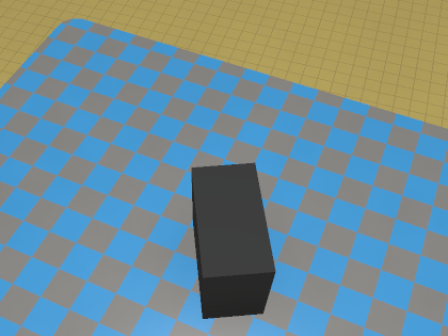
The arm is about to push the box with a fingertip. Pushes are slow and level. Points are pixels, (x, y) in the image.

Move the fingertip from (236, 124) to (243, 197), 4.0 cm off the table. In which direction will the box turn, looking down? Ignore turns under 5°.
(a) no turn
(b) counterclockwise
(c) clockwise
c
